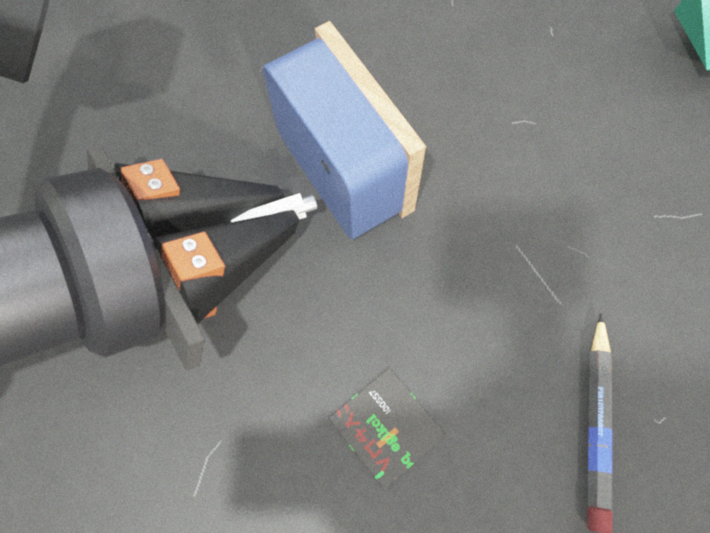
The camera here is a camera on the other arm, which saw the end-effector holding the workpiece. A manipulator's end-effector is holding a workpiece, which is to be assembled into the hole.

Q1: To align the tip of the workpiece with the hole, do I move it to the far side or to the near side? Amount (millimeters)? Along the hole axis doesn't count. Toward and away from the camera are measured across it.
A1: Near side, 19 mm
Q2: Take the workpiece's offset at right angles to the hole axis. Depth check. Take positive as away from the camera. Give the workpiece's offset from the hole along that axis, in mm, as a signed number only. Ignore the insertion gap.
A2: +19
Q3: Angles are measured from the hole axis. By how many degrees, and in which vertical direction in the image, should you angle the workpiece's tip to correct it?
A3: 12° up
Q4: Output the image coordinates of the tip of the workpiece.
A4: (315, 201)
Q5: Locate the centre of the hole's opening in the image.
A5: (325, 167)
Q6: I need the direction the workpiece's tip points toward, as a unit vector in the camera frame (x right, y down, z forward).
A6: [0.95, -0.31, 0.11]
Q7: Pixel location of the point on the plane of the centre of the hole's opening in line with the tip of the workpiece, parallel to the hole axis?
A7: (329, 193)
